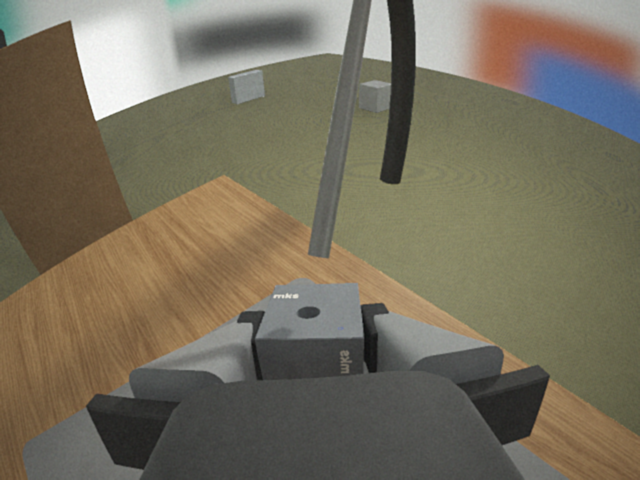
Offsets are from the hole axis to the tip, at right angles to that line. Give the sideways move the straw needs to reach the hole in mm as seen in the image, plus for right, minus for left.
-4.0 mm

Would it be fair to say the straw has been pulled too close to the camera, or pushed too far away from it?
pushed

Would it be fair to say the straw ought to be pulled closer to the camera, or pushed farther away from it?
pulled

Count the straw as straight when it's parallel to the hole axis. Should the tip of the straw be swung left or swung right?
It should be swung right.

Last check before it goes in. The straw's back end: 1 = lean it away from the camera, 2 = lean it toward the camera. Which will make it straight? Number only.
2
